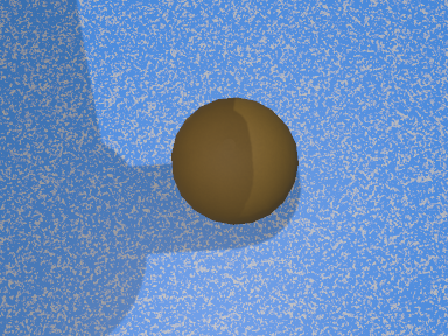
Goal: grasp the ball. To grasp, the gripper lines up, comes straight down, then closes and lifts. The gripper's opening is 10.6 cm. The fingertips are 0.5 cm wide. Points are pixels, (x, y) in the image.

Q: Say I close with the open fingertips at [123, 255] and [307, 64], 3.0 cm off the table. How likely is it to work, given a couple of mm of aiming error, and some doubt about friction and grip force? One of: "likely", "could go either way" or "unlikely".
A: likely
